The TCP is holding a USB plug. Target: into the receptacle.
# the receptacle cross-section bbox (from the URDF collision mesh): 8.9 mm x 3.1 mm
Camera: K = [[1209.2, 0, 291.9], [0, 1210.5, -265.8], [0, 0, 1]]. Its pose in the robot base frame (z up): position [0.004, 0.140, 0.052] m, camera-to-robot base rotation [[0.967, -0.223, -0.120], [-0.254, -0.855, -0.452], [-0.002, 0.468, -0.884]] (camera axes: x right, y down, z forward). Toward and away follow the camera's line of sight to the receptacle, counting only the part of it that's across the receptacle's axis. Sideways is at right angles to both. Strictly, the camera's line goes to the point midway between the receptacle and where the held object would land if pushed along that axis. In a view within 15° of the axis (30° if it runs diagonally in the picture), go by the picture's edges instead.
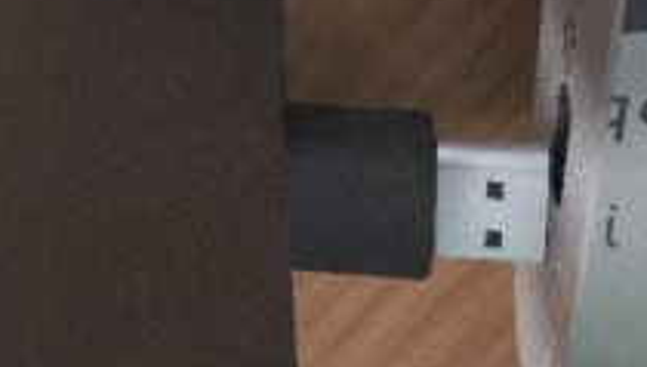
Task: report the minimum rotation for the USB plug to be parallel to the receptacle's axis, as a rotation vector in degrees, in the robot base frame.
[2, 7, -2]

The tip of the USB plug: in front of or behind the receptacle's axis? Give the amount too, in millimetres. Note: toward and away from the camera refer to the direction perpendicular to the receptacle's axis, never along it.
behind, 3.2 mm

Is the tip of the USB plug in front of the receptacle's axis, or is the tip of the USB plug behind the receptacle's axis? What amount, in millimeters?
behind, 3.2 mm

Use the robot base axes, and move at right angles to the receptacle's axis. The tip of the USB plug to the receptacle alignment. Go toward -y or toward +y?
+y

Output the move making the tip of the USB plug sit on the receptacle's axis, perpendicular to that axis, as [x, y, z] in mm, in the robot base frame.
[1.1, 4.4, -0.3]

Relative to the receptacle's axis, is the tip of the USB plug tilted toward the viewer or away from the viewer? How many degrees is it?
toward, 6°

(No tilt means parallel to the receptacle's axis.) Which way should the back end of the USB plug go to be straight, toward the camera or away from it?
Toward the camera, by 6°.

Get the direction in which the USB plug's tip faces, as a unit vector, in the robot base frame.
[0.97, -0.21, 0.13]

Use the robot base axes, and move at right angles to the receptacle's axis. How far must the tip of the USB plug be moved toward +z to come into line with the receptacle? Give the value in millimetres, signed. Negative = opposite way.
-0.3

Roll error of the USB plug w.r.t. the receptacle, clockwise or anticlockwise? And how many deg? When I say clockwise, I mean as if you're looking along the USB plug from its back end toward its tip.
anticlockwise, 7°

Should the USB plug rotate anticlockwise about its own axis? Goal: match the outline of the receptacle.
no

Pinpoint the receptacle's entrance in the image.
(560, 145)

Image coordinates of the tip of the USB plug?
(549, 204)

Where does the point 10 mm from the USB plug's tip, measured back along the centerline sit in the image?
(384, 192)

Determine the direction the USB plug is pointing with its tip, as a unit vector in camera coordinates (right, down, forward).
[0.99, 0.02, -0.13]

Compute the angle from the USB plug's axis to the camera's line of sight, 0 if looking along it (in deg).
86°

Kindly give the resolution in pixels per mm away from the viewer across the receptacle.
3.4

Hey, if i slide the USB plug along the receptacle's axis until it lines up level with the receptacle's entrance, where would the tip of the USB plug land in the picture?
(554, 204)
